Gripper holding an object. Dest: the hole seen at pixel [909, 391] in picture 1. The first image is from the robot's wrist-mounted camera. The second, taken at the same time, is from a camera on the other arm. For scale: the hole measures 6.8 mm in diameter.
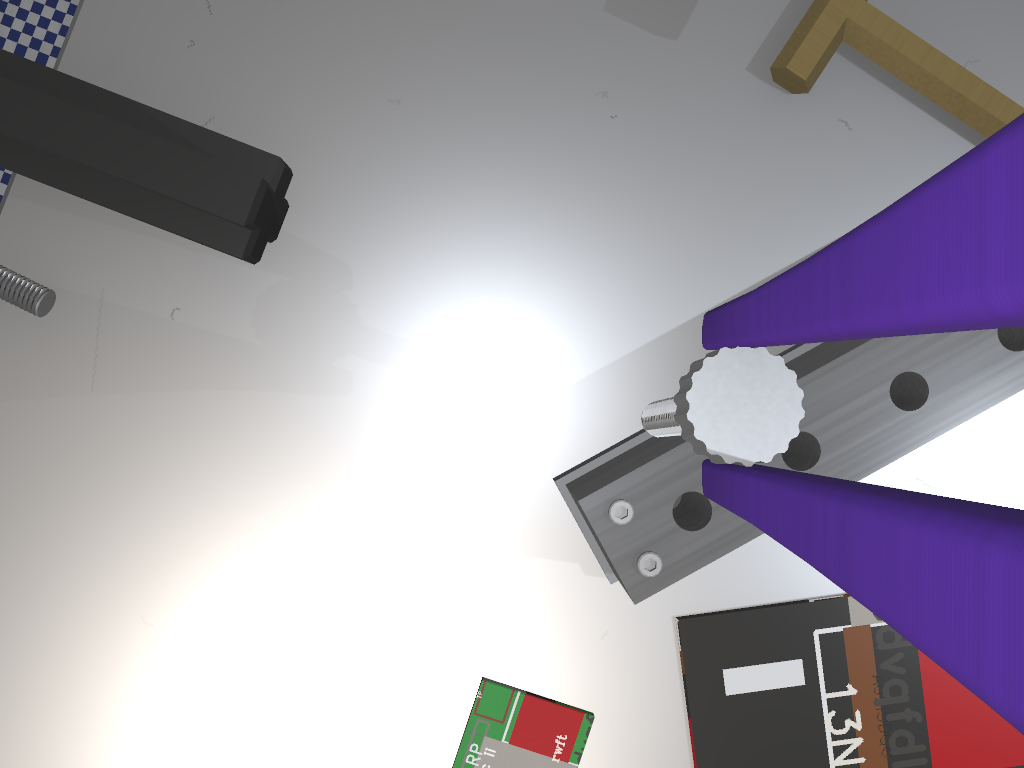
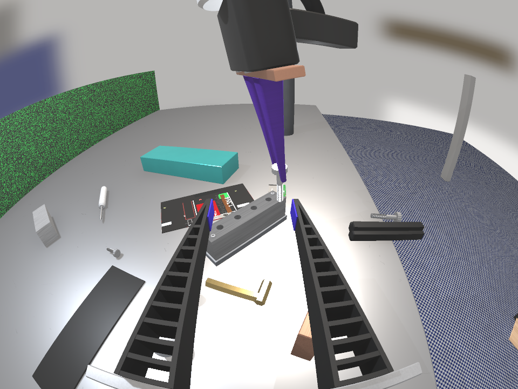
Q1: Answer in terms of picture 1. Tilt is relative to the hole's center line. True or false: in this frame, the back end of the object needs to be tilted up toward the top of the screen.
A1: False
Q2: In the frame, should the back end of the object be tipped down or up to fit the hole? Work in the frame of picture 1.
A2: down
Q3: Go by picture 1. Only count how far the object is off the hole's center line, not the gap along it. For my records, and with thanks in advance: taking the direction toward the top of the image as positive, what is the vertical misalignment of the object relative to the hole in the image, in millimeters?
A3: -7.4 mm
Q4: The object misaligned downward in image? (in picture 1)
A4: Yes
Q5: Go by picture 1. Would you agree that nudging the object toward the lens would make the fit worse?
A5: Yes
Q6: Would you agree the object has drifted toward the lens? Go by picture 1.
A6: Yes
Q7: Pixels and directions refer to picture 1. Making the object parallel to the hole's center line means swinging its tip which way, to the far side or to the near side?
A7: Far side
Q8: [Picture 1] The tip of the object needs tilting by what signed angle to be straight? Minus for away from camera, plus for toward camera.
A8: -4°
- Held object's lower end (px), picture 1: (658, 419)
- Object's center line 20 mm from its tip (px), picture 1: (695, 413)
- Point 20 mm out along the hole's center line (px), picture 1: (972, 392)
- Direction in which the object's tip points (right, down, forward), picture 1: [-0.10, 0.07, 0.99]
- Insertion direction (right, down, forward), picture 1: [-0.03, -0.01, 1.00]
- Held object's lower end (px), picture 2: (280, 200)
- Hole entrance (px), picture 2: (237, 217)
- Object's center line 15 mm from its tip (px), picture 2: (279, 188)
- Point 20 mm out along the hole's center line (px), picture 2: (235, 200)
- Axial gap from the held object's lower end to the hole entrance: 8.1 mm
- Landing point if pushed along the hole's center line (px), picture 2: (279, 206)
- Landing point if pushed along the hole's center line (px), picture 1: (649, 417)
